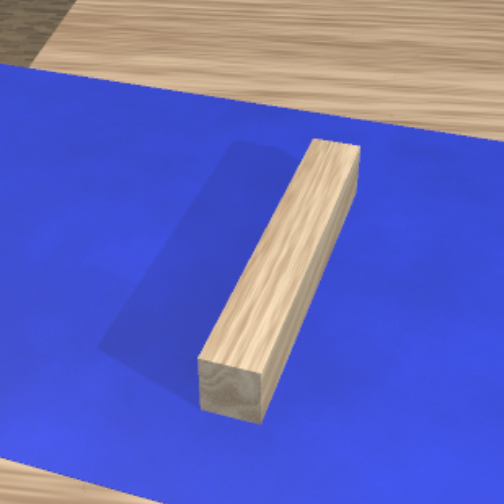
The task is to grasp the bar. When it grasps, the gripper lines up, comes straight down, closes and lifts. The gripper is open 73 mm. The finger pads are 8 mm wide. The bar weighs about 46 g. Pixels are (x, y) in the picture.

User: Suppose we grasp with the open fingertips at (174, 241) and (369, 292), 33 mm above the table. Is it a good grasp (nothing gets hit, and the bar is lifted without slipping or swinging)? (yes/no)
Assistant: no
